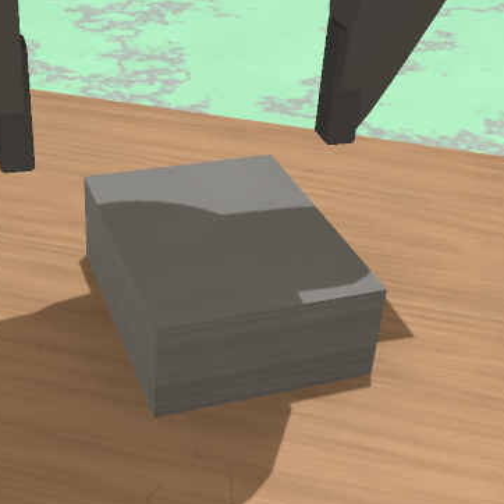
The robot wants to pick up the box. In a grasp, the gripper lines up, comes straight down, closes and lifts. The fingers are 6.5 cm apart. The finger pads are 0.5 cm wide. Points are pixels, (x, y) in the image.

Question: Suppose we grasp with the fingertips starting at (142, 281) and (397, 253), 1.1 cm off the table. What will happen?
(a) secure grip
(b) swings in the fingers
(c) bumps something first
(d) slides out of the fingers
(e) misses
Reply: c
